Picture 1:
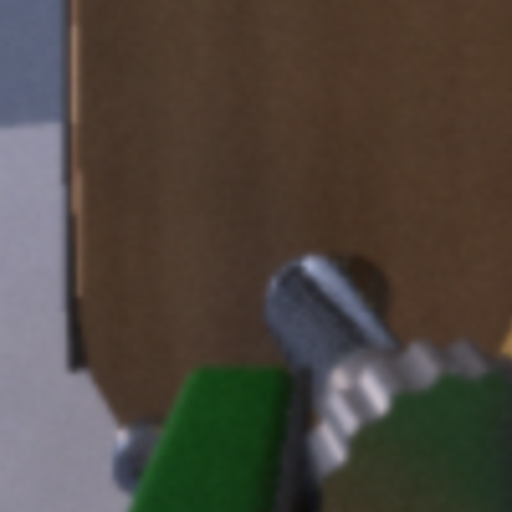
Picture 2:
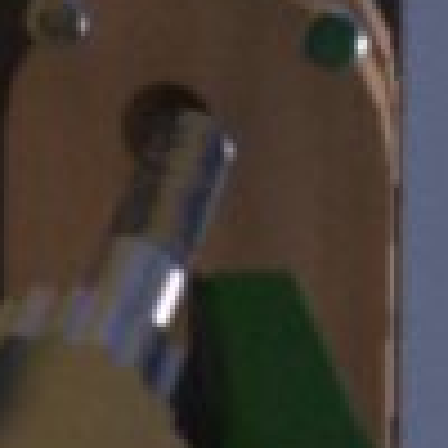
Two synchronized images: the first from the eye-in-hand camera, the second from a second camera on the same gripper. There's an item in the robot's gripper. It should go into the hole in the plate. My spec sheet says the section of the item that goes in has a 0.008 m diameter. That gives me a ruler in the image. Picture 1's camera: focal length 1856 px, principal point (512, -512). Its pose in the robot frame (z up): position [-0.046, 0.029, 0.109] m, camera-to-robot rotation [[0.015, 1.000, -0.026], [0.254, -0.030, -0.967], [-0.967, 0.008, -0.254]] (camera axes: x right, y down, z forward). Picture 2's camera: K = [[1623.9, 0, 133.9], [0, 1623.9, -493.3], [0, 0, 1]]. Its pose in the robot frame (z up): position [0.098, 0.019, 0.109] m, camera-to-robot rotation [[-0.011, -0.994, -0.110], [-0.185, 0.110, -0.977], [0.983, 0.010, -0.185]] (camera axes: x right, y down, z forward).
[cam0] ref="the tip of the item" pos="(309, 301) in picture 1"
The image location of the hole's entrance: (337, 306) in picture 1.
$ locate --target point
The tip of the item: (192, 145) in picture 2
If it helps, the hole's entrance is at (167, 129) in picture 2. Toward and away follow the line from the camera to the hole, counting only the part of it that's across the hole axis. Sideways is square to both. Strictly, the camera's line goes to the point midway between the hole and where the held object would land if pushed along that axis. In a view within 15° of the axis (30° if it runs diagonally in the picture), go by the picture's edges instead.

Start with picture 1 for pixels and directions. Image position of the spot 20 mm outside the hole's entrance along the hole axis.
(381, 434)
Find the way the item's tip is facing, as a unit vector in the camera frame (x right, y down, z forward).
[-0.32, 0.07, 0.94]
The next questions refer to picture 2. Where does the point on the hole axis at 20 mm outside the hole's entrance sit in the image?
(129, 224)
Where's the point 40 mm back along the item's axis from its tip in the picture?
(71, 433)
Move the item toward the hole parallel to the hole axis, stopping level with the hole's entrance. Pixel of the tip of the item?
(193, 142)
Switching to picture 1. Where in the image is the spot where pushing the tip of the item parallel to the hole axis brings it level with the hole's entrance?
(308, 297)
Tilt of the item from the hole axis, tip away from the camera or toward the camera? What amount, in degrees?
Away, 5.7 degrees
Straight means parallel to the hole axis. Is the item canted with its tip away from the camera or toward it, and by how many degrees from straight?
Tip away from the camera, 5.7°
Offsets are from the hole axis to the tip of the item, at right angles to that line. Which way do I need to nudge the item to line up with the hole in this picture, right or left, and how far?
Right, 2.1 mm
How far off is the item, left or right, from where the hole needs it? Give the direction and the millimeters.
2.1 mm left
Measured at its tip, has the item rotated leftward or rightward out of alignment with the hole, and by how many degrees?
Leftward, 6.1°
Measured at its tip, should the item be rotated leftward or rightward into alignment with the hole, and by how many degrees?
Rightward, 6.1°
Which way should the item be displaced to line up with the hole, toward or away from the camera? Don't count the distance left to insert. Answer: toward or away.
away
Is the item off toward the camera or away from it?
toward
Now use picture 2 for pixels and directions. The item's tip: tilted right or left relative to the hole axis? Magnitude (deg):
Right, 1.4 degrees
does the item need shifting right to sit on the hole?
no
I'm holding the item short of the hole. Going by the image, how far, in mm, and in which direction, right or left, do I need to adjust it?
2.8 mm, left
